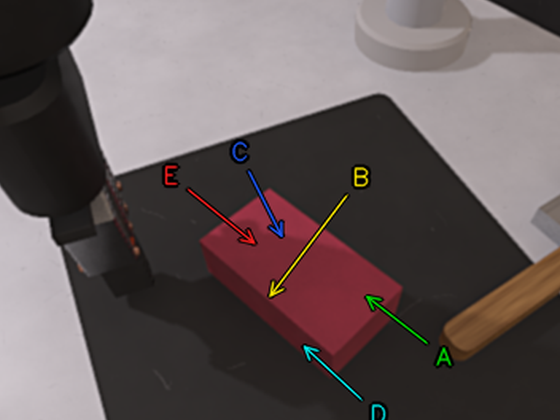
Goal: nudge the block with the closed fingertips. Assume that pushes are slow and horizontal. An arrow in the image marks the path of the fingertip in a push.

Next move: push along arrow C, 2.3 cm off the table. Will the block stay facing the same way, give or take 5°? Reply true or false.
true
